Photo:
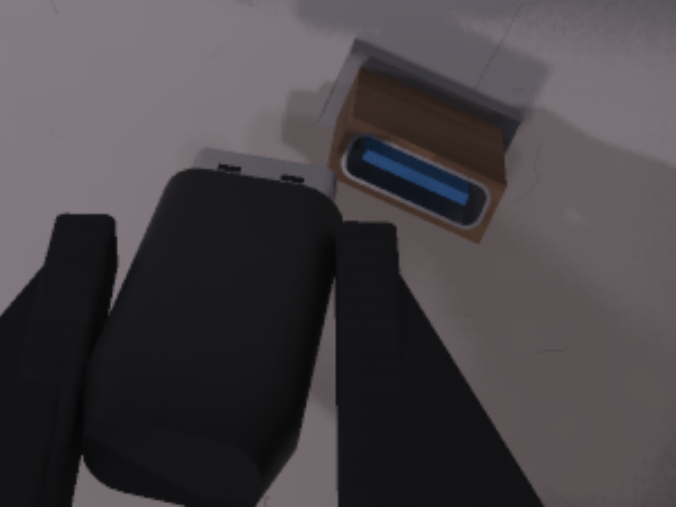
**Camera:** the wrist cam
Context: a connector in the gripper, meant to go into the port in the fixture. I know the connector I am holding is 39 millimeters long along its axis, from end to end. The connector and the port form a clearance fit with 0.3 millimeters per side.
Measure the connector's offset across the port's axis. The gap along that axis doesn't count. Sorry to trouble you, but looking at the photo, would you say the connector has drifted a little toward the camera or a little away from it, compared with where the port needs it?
toward
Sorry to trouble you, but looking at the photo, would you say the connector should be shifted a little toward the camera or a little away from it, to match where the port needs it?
away
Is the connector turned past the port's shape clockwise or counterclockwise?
counterclockwise
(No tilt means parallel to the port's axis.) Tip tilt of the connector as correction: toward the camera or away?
As correction, the tip should be tilted 10° away from the camera.
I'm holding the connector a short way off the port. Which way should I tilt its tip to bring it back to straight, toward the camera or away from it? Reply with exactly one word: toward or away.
away
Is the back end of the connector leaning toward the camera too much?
No
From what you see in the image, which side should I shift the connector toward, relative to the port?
The right
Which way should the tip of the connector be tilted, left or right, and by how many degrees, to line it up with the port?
Left, 3 degrees
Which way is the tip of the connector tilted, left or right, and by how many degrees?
Right, 3 degrees
